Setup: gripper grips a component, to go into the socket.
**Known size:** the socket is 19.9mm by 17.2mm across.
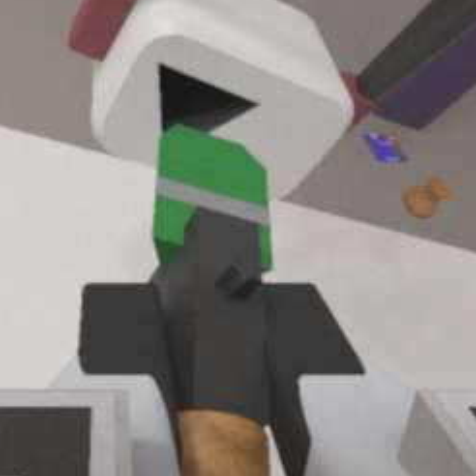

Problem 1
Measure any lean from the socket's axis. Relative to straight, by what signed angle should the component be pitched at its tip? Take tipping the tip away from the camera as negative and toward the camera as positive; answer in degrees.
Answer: -4°

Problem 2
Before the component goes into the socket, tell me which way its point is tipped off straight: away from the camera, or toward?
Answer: Toward

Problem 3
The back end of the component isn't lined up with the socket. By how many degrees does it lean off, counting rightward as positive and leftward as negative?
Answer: -7°

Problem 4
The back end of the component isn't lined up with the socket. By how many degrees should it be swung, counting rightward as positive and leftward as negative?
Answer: +7°

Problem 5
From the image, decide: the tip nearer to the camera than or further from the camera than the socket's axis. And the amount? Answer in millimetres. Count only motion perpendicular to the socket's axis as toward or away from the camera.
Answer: nearer, 1.9 mm

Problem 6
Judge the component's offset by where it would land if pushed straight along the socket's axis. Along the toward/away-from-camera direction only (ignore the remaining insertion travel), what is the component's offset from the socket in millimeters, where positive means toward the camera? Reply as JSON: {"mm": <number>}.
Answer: {"mm": 1.9}

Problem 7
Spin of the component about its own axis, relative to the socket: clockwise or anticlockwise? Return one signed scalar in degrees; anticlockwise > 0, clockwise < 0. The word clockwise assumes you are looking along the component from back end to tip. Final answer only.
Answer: 7

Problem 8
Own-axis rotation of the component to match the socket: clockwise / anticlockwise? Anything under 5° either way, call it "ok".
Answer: clockwise

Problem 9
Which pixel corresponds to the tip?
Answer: (200, 147)

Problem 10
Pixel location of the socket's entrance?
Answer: (193, 110)

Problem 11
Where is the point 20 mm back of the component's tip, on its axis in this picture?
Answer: (198, 249)

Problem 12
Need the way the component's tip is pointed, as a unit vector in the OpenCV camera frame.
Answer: [0.11, -0.79, 0.60]

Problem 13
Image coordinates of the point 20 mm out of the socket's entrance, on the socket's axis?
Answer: (206, 187)

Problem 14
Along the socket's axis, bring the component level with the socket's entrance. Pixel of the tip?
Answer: (192, 101)
